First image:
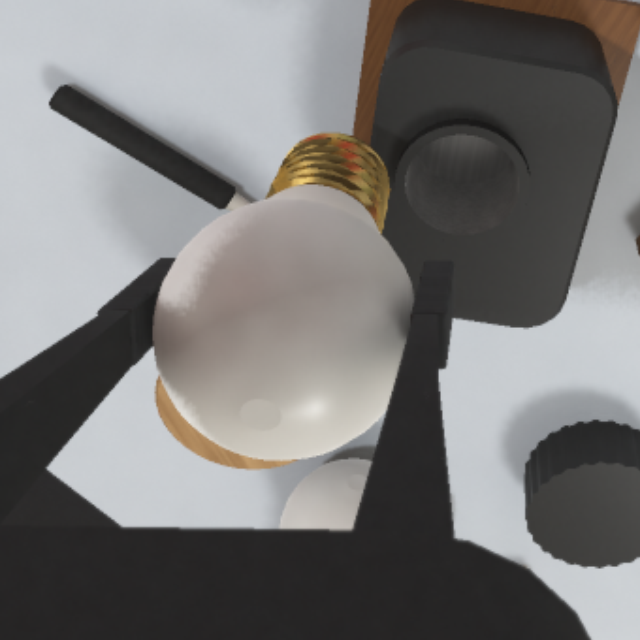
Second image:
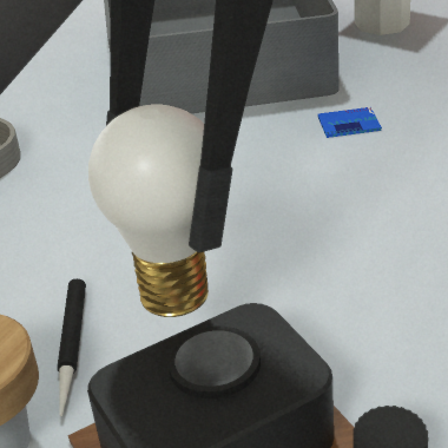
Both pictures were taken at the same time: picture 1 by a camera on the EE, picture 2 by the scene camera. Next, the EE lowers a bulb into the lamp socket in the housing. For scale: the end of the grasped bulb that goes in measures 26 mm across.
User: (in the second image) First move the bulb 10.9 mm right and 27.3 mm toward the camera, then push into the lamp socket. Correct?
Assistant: Yes. It's already straight, so go ahead.
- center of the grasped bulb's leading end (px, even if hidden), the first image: x=335, y=180
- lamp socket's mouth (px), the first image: x=462, y=186
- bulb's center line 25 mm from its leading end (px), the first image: x=317, y=237
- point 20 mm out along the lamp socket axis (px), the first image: x=459, y=230
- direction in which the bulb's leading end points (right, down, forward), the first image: [0.00, -0.46, 0.89]
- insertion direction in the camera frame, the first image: [0.01, -0.47, 0.88]
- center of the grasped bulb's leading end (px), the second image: x=174, y=295
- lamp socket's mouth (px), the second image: x=214, y=357
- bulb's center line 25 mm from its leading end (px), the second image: x=167, y=242
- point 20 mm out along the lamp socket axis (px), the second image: x=208, y=315
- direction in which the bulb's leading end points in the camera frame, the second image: [0.02, 0.82, 0.58]
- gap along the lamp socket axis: 7.7 mm
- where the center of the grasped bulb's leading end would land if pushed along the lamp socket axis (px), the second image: x=177, y=311
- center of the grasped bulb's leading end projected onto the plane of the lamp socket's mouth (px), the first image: x=340, y=164
